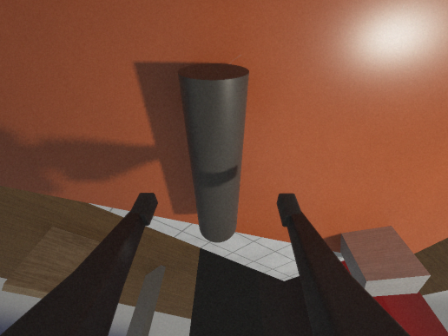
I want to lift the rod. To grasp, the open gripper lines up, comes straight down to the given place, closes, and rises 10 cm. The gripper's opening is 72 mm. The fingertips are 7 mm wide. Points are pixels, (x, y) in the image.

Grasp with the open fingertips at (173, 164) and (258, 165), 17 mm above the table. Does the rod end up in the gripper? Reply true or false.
true
